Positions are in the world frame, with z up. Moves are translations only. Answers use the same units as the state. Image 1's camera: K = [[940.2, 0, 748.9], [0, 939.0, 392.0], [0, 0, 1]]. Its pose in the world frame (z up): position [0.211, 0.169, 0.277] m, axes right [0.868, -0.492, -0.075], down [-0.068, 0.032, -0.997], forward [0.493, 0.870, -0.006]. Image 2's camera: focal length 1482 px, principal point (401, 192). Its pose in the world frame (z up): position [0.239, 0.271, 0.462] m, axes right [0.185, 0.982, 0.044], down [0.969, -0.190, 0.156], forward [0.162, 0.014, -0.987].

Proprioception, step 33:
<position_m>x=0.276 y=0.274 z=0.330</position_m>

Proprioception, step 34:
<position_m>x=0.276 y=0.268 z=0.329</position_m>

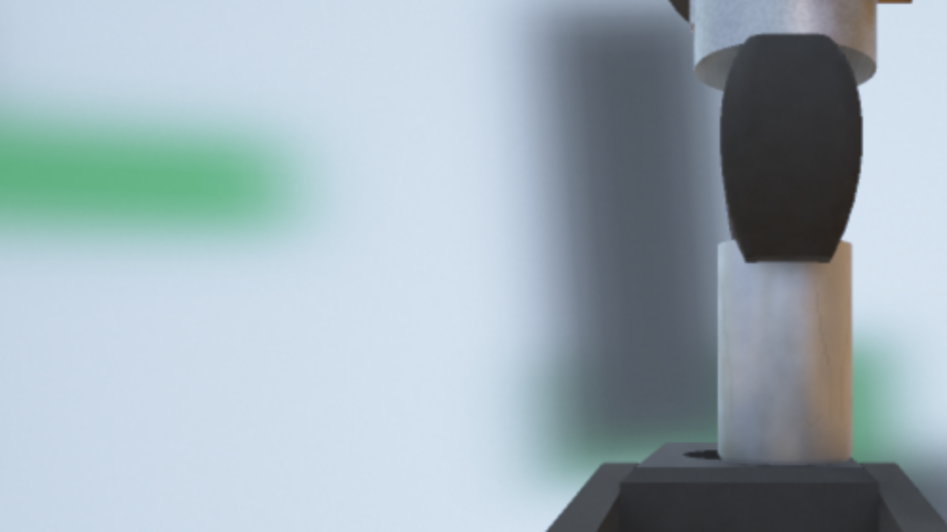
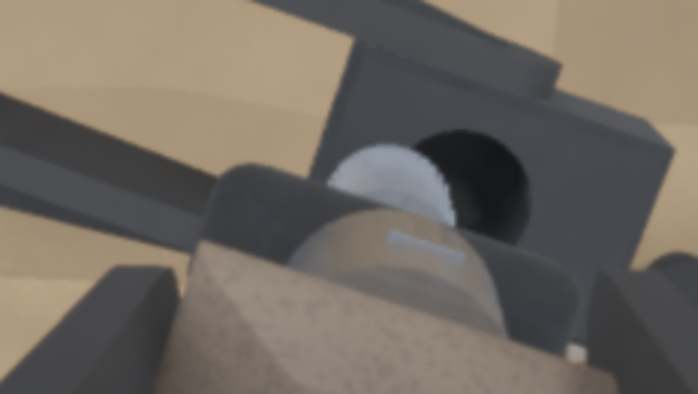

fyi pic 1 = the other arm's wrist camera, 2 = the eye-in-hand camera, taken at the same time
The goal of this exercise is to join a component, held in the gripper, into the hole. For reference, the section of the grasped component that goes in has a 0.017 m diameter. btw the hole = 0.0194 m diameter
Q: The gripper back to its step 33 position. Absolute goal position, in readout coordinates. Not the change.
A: x=0.276 y=0.274 z=0.330
